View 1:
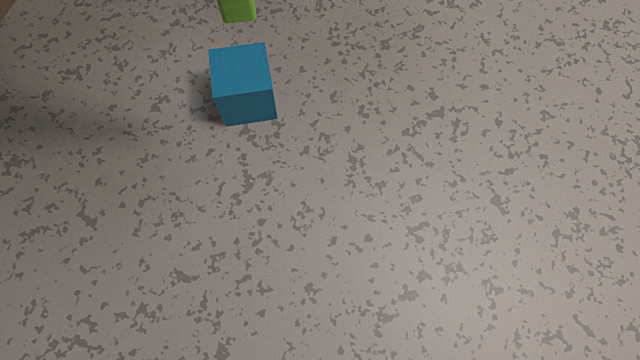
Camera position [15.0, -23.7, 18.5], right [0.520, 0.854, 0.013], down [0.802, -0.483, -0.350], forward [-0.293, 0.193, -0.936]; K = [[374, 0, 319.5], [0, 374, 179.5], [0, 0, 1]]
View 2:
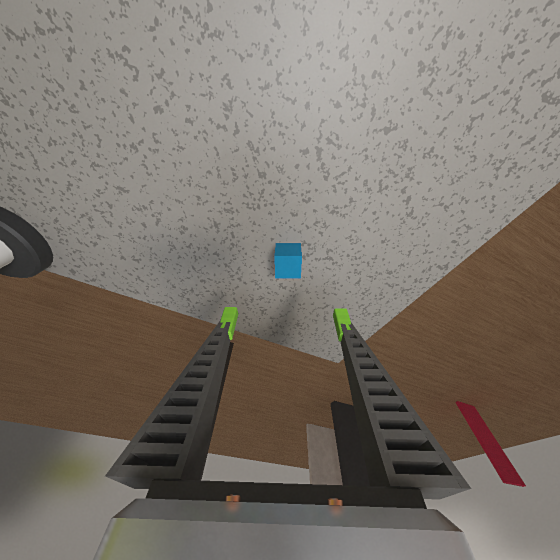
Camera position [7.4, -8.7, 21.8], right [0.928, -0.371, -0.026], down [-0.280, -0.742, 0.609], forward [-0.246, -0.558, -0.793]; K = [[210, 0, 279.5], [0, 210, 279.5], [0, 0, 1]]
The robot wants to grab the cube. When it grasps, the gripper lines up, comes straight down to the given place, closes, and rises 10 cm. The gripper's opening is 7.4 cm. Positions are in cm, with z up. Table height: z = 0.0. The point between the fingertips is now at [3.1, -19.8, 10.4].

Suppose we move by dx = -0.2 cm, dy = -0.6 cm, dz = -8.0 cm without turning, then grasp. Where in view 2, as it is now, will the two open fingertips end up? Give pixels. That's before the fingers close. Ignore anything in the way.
[252, 262] and [319, 262]

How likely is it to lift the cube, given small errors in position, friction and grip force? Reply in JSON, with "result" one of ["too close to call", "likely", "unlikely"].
{"result": "likely"}
